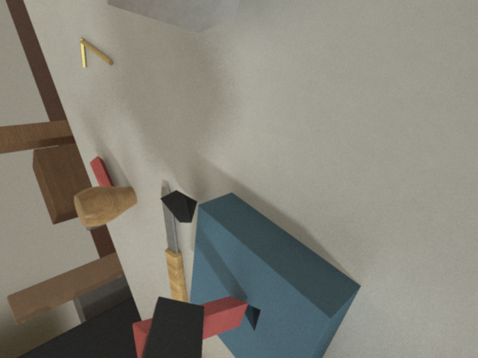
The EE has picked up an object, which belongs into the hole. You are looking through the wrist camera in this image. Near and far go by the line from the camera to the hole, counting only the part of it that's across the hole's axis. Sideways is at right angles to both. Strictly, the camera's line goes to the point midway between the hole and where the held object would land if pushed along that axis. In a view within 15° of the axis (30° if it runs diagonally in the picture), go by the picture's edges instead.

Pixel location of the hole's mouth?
(250, 313)
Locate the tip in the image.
(239, 307)
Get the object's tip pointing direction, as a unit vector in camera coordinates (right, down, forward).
[0.77, 0.03, 0.64]
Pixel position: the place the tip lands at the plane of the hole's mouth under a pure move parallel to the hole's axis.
(243, 305)
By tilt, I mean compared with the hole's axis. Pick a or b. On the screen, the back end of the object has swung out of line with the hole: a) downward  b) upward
b
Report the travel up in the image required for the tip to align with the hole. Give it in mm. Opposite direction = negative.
-5.4
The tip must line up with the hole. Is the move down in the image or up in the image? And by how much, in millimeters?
down, 5.4 mm
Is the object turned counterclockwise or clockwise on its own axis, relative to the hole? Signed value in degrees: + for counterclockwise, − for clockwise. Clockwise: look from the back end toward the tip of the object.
3
